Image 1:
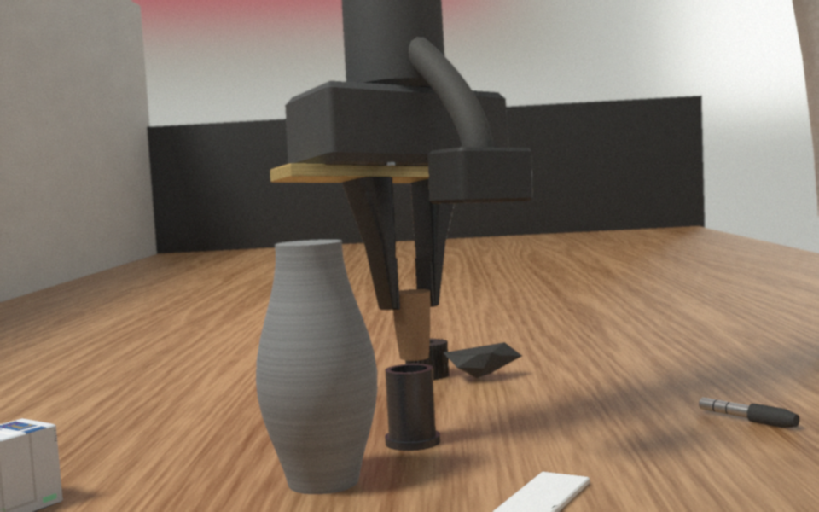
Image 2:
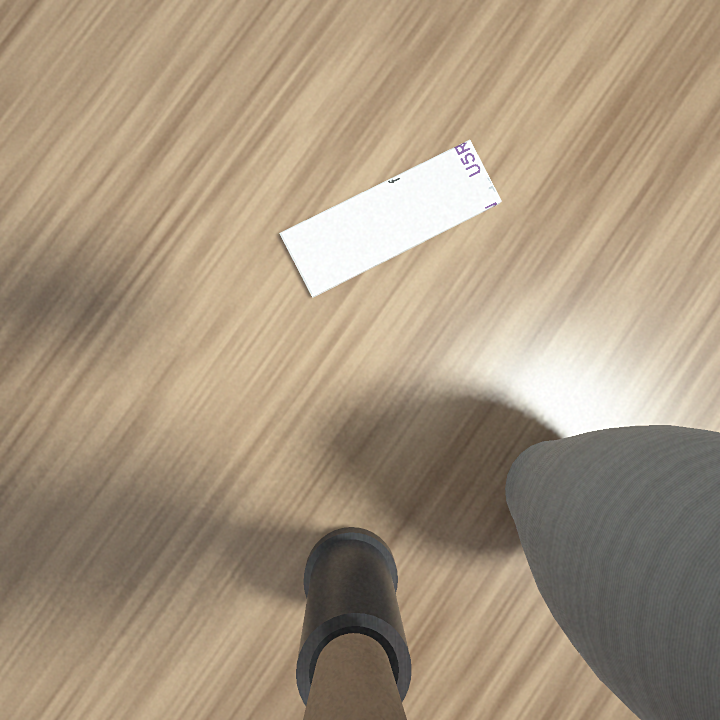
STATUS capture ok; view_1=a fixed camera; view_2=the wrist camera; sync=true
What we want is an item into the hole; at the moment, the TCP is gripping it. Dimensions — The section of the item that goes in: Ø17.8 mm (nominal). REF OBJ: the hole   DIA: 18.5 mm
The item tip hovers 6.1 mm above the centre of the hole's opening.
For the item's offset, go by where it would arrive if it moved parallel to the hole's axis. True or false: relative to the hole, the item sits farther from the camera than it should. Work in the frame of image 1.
False

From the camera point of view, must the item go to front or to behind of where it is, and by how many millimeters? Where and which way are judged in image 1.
To behind, 3.9 mm

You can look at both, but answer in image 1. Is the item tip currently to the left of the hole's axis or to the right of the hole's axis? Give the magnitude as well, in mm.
3.0 mm right

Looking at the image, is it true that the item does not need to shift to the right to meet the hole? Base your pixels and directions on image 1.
Yes
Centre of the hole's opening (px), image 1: [408, 368]
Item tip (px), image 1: [414, 357]
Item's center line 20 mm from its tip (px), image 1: [412, 317]
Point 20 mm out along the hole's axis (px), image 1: [406, 328]
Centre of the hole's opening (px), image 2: [354, 671]
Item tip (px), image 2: [352, 671]
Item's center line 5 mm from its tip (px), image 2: [353, 693]
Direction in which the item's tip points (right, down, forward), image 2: [-0.04, 0.02, 1.00]
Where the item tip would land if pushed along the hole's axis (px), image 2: [352, 647]
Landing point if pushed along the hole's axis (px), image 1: [414, 369]

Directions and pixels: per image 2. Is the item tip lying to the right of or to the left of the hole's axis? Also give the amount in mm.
0.3 mm left
